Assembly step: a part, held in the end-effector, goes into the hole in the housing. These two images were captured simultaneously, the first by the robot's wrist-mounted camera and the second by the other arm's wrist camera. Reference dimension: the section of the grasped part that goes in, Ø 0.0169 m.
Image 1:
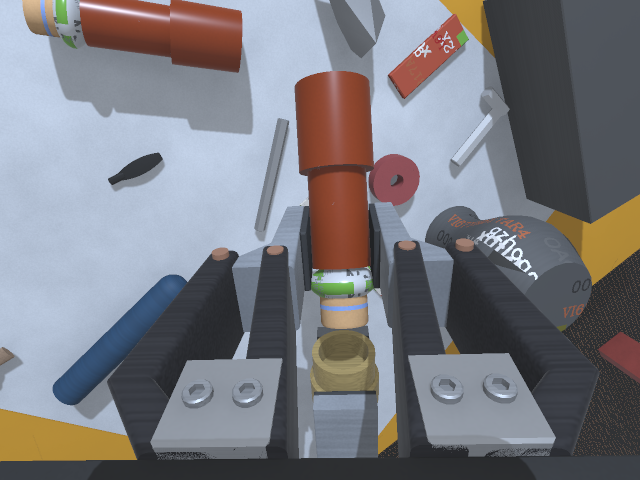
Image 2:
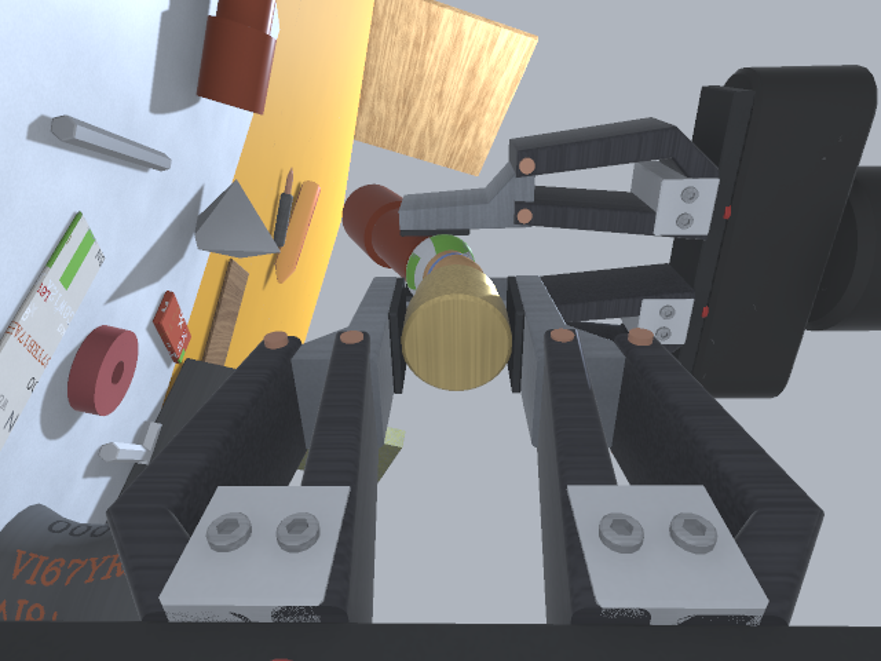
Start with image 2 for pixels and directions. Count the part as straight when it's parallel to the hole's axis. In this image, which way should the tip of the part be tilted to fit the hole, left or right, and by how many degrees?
Left, 26.2 degrees

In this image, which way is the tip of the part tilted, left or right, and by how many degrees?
Right, 26.2 degrees

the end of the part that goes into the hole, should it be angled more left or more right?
left

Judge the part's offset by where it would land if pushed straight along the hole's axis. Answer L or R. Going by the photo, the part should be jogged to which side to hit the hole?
L

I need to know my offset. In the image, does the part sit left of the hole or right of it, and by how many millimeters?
Right of it, 1.7 mm

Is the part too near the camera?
No
